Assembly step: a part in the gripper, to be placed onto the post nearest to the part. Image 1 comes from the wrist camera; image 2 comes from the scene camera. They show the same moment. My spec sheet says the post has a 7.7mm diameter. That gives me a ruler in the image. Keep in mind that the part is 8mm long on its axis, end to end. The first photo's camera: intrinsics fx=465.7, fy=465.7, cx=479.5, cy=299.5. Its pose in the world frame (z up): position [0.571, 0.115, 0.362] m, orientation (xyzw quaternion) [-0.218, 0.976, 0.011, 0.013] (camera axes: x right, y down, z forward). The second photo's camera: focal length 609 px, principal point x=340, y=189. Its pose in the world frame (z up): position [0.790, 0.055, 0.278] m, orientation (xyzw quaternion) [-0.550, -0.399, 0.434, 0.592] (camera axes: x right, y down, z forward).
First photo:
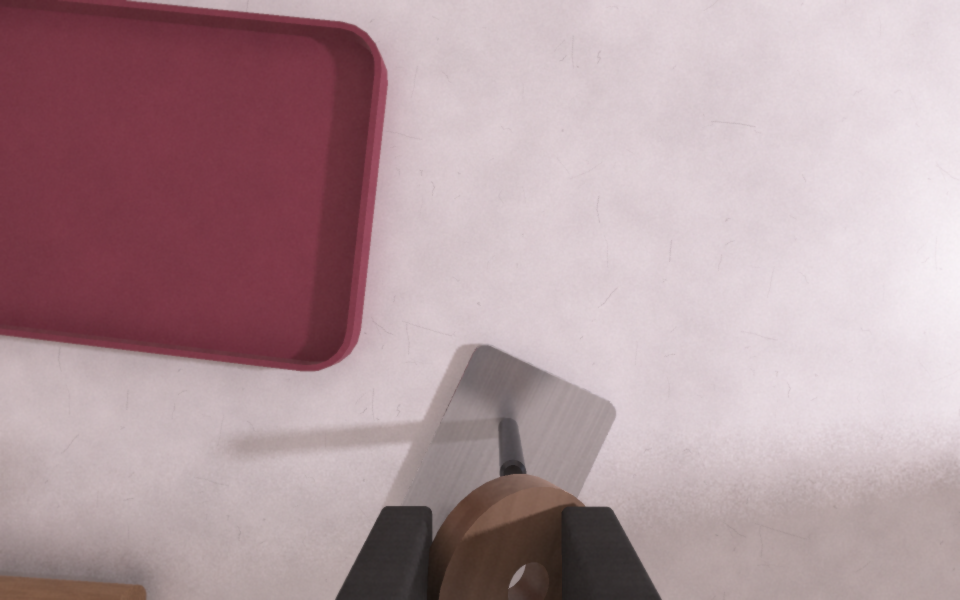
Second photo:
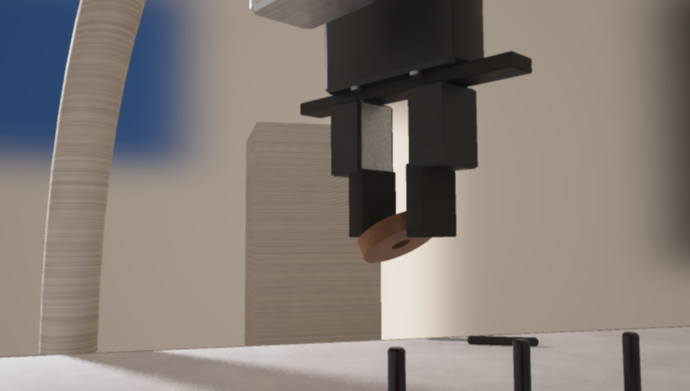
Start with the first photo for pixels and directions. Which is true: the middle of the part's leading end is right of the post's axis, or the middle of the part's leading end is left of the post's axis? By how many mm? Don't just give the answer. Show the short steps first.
Leading end at x=506, y=566, post at x=513, y=474
Gap along the axis ≈ 44.0 mm
Pushed straight on, it lands at x=502, y=475
Its miss has a component of 10.5 px left
Scale that way ≈ 3.52 px/mm
Offset = 10.5 / 3.52 = 3.0 mm
Answer: left, 3.0 mm
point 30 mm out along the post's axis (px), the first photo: x=518, y=527
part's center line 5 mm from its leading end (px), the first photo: x=521, y=580
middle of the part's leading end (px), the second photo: x=400, y=244
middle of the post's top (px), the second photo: x=396, y=347
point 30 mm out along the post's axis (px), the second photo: x=395, y=277
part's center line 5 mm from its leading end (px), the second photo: x=396, y=234
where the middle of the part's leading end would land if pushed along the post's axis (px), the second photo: x=402, y=348
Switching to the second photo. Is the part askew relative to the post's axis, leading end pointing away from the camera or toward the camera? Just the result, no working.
toward
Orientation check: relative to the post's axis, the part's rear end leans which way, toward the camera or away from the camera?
away
